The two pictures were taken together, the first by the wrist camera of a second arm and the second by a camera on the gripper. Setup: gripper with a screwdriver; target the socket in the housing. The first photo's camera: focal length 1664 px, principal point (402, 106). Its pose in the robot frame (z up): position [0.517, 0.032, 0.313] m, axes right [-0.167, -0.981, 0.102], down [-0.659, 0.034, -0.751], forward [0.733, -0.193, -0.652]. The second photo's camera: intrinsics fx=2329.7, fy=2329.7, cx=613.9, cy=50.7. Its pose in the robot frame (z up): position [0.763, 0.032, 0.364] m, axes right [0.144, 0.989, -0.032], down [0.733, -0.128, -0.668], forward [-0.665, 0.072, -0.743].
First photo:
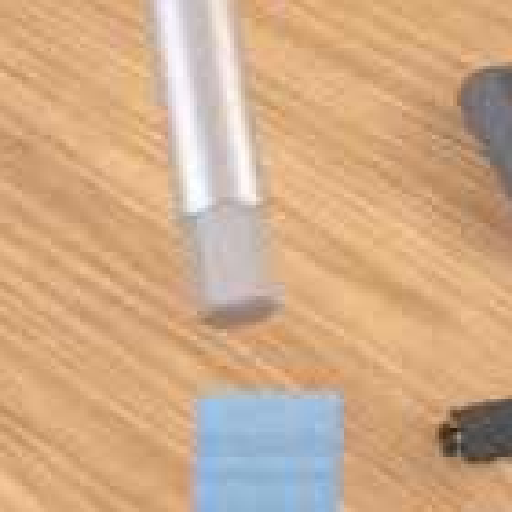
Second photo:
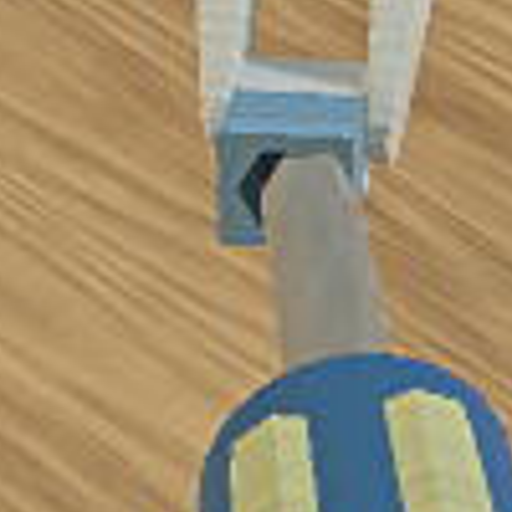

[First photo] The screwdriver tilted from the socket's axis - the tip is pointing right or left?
right
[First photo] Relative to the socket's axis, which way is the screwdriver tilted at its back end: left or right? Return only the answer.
left
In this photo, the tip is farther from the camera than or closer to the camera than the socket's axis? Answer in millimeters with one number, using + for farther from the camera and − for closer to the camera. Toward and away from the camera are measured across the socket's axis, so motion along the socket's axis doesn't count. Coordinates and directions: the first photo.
-3
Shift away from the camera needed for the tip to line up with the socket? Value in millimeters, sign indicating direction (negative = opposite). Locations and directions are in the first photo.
+3
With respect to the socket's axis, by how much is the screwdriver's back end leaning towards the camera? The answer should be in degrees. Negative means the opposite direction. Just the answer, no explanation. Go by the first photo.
-5
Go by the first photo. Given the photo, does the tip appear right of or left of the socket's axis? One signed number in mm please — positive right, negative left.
-3
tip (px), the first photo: (237, 317)
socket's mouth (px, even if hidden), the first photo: (270, 402)
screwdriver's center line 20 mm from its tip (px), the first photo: (208, 126)
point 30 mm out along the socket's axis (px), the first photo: (278, 107)
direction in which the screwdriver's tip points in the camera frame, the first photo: [0.18, 0.90, -0.39]
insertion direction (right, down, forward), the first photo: [0.00, 0.94, -0.34]
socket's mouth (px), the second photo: (284, 191)
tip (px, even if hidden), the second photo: (308, 190)
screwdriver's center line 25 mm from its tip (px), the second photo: (330, 320)
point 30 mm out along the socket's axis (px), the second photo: (242, 324)
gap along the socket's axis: 8 mm
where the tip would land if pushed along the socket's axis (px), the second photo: (317, 161)
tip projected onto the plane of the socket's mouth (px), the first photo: (235, 396)
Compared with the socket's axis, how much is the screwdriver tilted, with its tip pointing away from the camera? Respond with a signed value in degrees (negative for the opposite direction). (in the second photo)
-1
